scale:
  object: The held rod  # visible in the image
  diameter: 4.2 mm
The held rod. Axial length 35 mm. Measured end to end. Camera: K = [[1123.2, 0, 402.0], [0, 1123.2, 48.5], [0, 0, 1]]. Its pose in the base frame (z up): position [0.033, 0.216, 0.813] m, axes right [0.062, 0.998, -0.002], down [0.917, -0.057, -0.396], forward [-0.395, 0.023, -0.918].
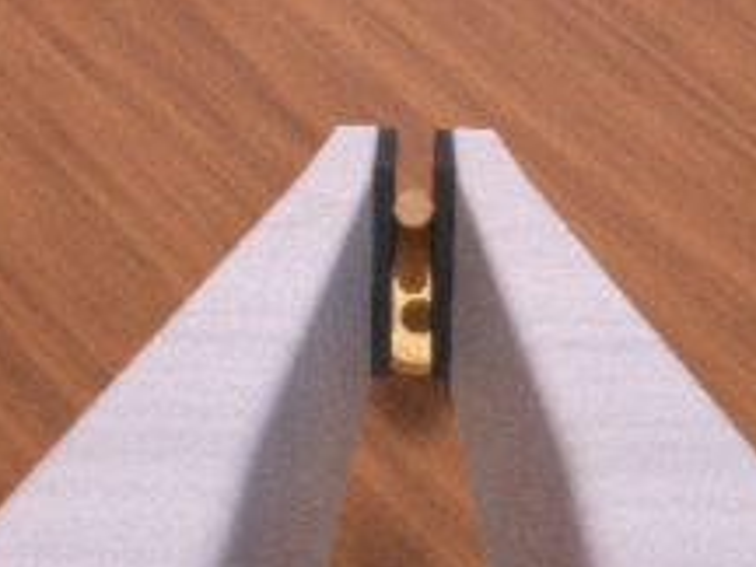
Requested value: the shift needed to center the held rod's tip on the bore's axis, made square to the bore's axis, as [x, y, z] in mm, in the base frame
[0.3, 1.1, 0.0]
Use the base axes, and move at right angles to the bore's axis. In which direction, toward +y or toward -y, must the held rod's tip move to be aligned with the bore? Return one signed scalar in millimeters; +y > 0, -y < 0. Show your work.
Move to the right ≈ 1.1 mm, along [0.06, 1.00, 0.00]
Move toward the bottom of the picture ≈ 0.2 mm, along [1.00, -0.06, 0.00]
y: 1.1 × 1.0 + 0.2 × -0.06 = 1.1 mm
So: 1.1
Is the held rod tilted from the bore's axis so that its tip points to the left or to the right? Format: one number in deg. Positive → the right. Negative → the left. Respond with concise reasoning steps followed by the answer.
Tip at (412, 279)
30 mm back along its center line: (413, 219)
If it were straight, that would be at (414, 220)
The difference has a component of 0.6 px to the left
At about 9.39 px/mm, that's 0.6 / 9.39 = 0.1 mm
Its upper end leans asin(0.1 / 30) = 0° that way
So: 0
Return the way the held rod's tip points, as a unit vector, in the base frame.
[0.00, 0.00, -1.00]
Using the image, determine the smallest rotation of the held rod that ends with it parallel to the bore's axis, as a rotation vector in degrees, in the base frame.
[0, 0, 0]
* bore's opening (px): (418, 316)
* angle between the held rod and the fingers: 33°
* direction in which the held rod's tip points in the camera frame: [0.00, 0.40, 0.92]
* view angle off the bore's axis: 10°
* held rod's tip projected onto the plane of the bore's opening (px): (411, 314)
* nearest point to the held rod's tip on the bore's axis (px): (421, 281)
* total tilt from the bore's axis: 0°
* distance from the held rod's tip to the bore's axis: 1.2 mm
